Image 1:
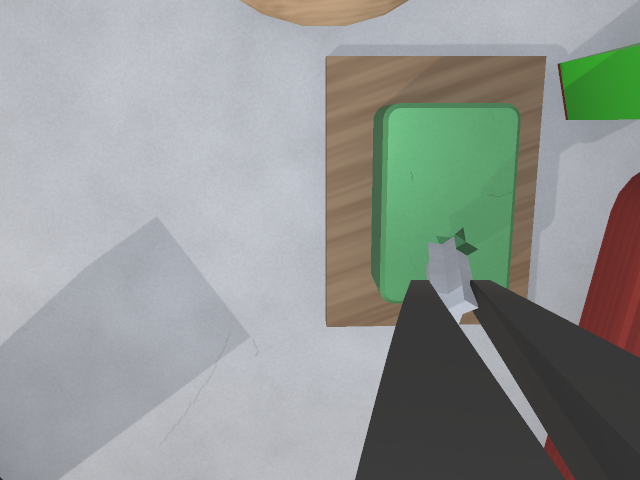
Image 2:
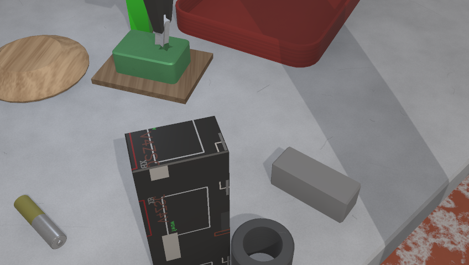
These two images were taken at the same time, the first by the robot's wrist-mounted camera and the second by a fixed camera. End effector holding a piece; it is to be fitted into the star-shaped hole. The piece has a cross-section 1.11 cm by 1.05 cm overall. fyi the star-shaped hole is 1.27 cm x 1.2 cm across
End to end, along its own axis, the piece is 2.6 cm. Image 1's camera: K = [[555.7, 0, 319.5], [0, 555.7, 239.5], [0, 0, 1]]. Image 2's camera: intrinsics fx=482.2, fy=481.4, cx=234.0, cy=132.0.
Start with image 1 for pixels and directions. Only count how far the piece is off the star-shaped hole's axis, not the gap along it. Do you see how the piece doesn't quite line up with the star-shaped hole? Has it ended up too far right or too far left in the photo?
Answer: It's ended up too far left.
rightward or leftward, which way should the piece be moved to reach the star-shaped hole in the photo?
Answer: rightward
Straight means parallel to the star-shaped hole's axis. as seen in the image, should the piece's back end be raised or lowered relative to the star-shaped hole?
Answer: it should be raised.
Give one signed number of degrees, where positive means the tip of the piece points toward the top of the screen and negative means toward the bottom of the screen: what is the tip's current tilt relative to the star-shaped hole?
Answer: 13
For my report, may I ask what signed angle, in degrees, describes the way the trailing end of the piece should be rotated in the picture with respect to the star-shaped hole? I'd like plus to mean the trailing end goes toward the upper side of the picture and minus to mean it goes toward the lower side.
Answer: +13°
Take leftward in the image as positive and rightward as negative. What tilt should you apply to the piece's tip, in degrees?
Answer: 11°
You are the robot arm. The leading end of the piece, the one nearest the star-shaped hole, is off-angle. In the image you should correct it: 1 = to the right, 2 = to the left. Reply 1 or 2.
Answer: 2
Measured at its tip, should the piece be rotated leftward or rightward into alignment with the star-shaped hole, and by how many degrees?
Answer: Leftward, 11°
